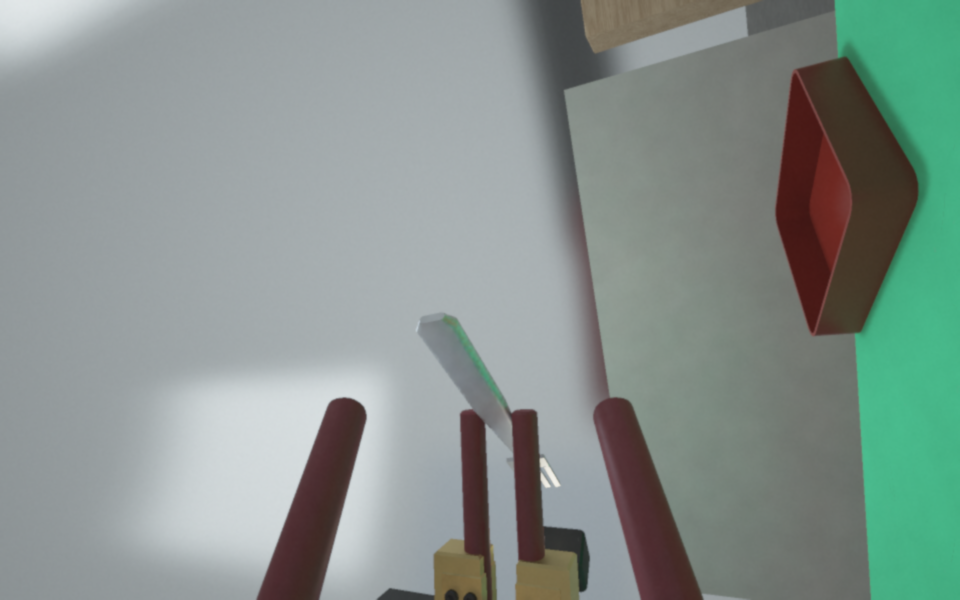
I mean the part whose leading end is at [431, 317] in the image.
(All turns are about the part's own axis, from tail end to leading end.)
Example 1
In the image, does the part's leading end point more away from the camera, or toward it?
Toward
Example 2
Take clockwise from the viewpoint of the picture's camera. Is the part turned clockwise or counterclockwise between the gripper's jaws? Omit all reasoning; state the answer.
Counterclockwise
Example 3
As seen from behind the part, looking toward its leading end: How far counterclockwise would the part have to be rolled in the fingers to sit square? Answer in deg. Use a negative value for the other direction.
9
